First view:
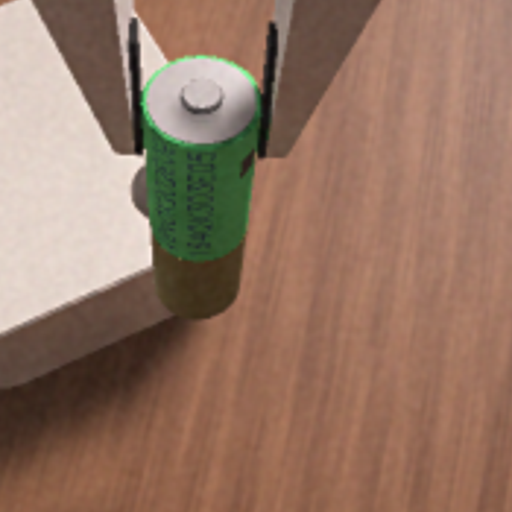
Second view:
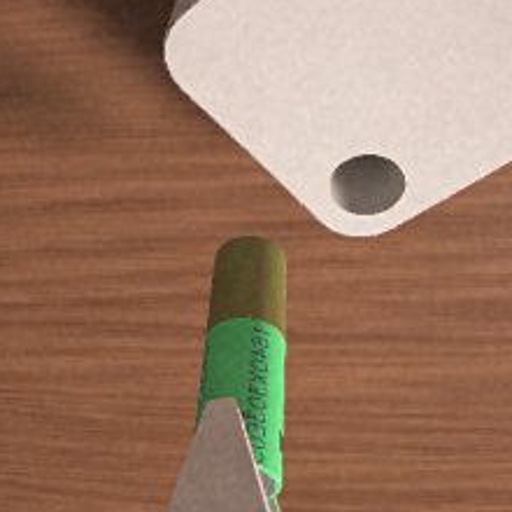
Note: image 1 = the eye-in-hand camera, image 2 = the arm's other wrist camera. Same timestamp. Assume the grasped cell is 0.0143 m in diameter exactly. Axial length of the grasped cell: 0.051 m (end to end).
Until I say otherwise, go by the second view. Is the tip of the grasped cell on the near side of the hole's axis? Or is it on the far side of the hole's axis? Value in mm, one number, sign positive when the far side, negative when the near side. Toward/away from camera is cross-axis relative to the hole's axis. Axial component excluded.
9.5
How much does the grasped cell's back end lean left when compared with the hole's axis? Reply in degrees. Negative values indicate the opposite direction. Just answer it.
0
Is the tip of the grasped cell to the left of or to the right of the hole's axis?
Left
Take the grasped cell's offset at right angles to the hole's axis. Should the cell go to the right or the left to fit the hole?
It should go to the right.
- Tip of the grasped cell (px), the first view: (197, 281)
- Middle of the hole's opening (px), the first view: (171, 189)
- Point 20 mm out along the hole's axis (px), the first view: (169, 128)
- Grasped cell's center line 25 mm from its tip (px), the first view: (199, 205)
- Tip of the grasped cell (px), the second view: (250, 261)
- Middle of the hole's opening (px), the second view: (367, 185)
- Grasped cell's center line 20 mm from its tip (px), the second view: (245, 338)
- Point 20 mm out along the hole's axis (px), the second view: (375, 254)
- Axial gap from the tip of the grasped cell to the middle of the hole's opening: 11.4 mm
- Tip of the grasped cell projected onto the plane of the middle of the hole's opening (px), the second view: (252, 223)
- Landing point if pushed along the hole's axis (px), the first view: (196, 309)
